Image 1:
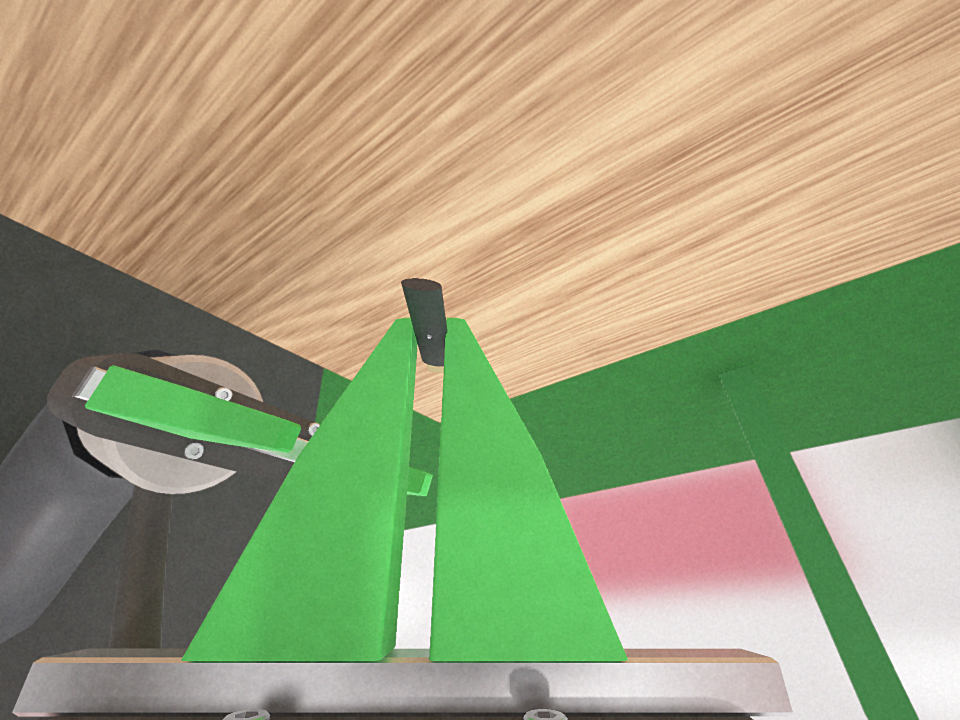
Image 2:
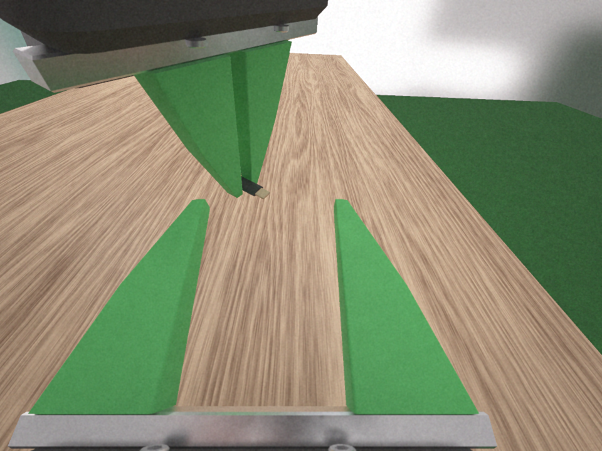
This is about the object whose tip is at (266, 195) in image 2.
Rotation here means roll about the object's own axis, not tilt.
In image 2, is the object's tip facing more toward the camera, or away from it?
Toward

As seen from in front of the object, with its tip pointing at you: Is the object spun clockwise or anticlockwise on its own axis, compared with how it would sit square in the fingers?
Anticlockwise

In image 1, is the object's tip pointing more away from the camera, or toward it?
Away
